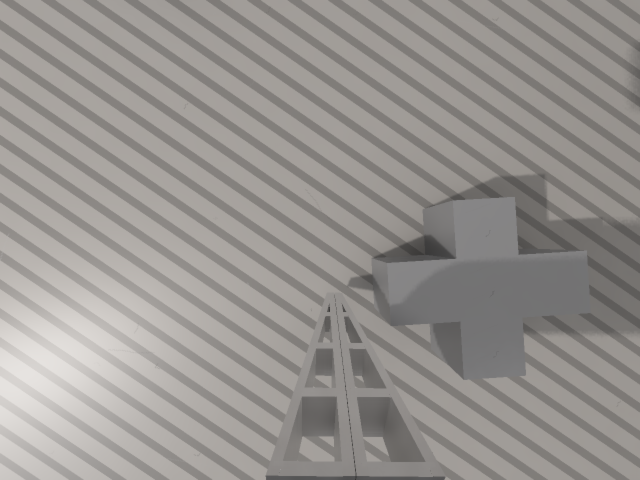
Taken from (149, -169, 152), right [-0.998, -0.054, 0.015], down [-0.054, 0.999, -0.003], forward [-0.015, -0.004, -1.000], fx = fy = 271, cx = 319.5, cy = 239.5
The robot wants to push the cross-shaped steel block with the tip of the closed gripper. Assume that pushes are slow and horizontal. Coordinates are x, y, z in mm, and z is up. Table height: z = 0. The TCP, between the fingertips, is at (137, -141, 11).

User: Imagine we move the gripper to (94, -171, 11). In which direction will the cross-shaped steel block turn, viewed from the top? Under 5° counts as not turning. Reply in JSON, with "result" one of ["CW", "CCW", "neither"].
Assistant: {"result": "CW"}

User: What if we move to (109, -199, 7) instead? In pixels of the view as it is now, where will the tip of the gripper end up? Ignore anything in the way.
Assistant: (392, 189)
